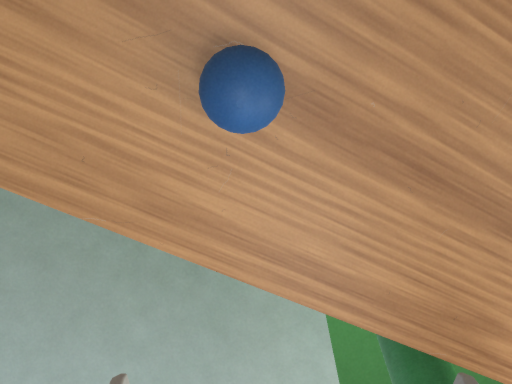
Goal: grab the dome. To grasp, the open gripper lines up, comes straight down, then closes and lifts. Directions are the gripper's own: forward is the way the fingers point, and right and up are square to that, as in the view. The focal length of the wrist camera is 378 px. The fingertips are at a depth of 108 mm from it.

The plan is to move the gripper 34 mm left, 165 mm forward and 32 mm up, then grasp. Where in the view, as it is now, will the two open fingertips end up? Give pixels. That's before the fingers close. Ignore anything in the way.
(142, 99) and (292, 99)

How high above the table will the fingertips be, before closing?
18 mm

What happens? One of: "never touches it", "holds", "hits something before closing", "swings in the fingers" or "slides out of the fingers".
slides out of the fingers

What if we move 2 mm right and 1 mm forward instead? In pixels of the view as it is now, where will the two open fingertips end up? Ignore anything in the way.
(138, 378) and (460, 377)
